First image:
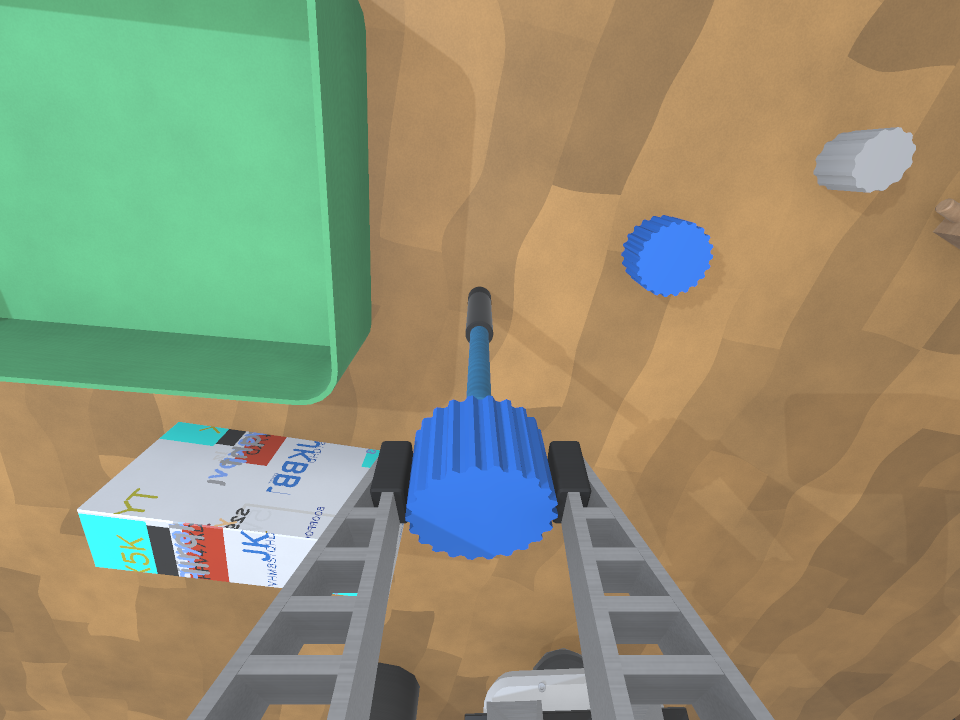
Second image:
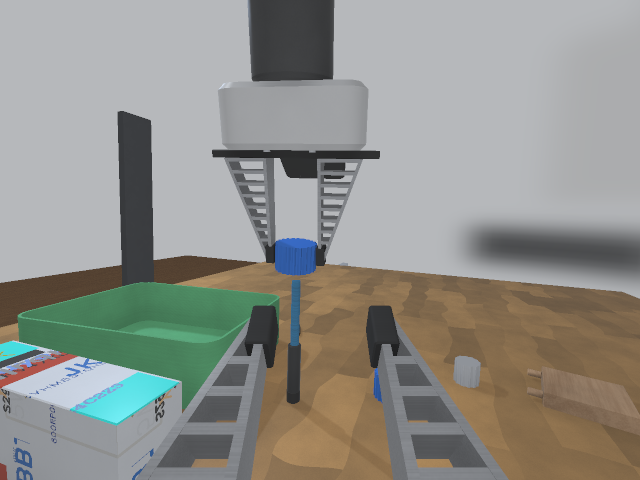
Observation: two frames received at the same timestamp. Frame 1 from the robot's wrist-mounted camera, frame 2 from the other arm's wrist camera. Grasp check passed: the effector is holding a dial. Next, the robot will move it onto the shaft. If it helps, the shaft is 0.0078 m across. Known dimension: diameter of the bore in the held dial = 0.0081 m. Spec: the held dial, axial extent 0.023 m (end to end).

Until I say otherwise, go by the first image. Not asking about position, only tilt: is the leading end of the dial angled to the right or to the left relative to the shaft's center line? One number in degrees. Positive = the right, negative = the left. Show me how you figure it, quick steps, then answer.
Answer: Leading end at (478, 444)
20 mm back along its center line: (481, 506)
If it were straight, that would be at (478, 497)
The difference has a component of 3.5 px to the right
At about 4.23 px/mm, that's 3.5 / 4.23 = 0.8 mm
Its rear end leans asin(0.8 / 20) = 2° that way, so its leading end points to the left
So: -2

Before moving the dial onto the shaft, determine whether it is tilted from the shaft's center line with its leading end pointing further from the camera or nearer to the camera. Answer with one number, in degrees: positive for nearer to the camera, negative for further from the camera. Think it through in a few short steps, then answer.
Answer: Leading end at (478, 444)
20 mm back along its center line: (481, 506)
If it were straight, that would be at (478, 497)
The difference has a component of 9.5 px further from the camera
At about 3.18 px/mm, that's 9.5 / 3.18 = 3.0 mm
Its rear end leans asin(3.0 / 20) = 9° that way, so its leading end points nearer to the camera
So: 9

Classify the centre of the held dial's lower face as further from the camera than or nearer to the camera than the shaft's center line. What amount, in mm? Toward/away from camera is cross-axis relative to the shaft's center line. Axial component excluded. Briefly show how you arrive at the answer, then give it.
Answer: The first image: leading end at (478, 444), shaft at (478, 408)
The second image: leading end at (295, 268), shaft at (296, 280)
Let g be the gap along the axis, d the offset away from the first image's camera, and s the offset to the right in the first image
s ≈ 0.0 mm
In the first image it looks 10.0 mm out along the axis: 0.54 g + 0.84 d = 10.0
In the second image it looks 10.5 mm out along the axis: 0.98 g - 0.21 d - 0.05 s = 10.5
Solving: g = 11.7 mm, d = 4.4 mm
So: Further, 4.4 mm
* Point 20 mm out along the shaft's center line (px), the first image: (478, 450)
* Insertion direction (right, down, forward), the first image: [0.00, -0.43, 0.90]
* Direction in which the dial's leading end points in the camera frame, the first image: [-0.04, -0.56, 0.83]
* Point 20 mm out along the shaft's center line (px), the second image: (296, 258)
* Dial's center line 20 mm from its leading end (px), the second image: (296, 246)
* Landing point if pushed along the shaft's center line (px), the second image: (295, 281)
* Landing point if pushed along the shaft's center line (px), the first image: (478, 420)
